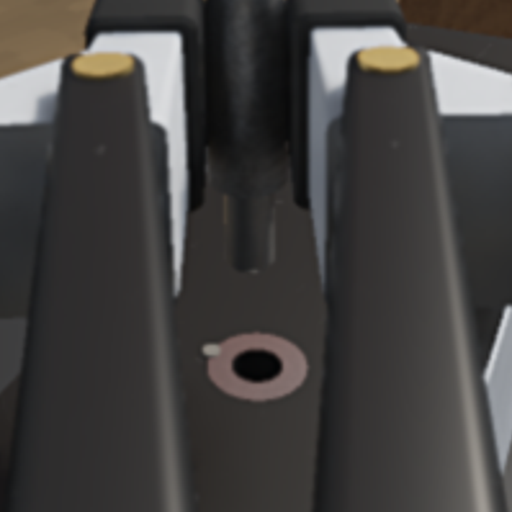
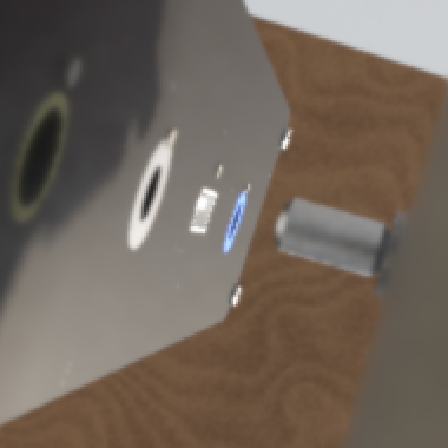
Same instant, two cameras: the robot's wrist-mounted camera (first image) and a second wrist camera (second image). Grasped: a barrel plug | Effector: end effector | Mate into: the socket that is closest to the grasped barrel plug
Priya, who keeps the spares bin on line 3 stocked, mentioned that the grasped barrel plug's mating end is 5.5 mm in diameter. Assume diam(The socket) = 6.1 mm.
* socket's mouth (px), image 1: (257, 365)
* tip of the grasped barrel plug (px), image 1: (249, 263)
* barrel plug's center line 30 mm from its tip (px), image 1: (244, 15)
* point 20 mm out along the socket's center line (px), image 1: (260, 217)
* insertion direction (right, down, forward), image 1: [-0.02, 0.94, 0.35]
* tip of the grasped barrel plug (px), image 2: (279, 221)
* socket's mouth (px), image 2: (150, 193)
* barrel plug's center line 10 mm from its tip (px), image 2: (375, 249)
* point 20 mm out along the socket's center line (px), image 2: (338, 254)
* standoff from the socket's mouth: 13 mm
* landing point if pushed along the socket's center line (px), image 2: (154, 181)
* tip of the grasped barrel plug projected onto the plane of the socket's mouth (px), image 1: (248, 360)
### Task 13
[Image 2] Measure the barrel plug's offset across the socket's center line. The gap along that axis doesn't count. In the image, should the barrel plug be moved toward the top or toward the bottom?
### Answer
Bottom
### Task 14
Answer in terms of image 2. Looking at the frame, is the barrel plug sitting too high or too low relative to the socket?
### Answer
Too high
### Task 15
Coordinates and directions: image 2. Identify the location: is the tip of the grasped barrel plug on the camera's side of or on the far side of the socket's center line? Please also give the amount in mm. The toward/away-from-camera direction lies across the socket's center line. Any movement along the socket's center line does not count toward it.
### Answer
0 mm
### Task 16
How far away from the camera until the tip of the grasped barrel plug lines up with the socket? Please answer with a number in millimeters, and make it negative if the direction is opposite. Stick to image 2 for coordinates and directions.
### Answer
0
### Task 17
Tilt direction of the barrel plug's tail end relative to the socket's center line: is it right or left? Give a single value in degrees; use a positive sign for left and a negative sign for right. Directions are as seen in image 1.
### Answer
+1.9
